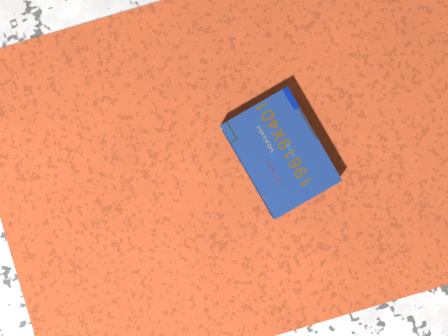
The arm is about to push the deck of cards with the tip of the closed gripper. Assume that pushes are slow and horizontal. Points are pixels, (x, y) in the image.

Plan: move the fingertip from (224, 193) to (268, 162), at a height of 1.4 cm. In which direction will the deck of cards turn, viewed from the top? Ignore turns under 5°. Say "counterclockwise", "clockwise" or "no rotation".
no rotation
